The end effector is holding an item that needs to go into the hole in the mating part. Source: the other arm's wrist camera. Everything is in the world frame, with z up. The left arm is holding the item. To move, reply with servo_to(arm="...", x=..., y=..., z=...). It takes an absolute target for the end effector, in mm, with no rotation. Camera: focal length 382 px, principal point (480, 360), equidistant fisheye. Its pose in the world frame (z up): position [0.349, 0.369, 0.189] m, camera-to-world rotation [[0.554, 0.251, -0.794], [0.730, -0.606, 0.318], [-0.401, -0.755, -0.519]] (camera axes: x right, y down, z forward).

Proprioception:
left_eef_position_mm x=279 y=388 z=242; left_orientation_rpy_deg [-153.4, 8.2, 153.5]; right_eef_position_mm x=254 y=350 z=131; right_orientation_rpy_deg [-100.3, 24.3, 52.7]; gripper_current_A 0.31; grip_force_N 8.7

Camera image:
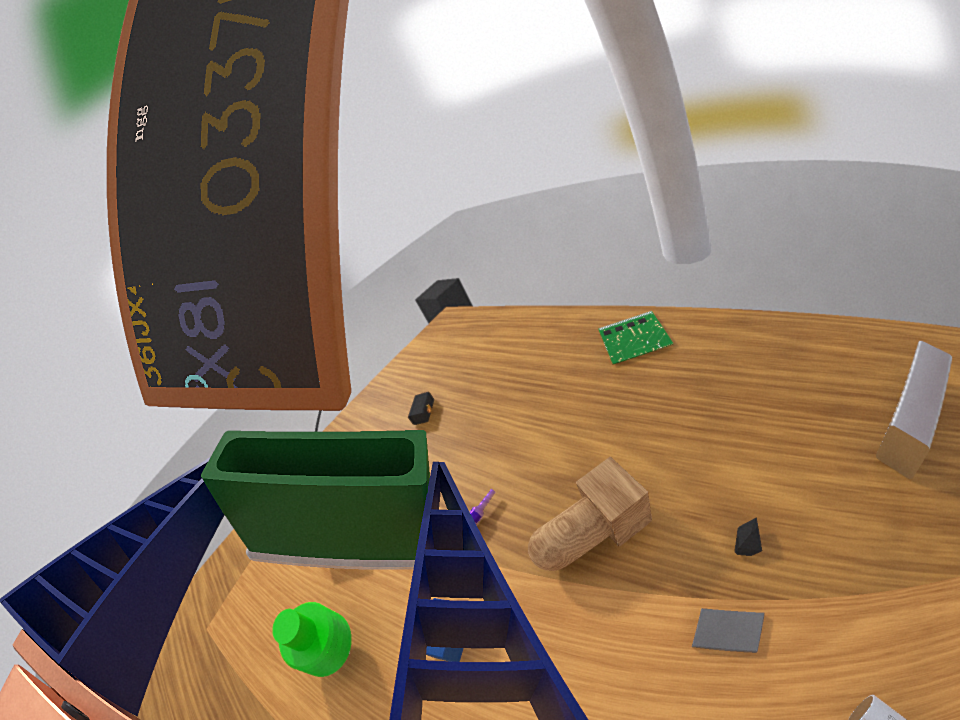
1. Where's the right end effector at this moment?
x=254 y=350 z=131
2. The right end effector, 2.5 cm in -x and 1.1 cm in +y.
servo_to(arm="right", x=229, y=361, z=131)
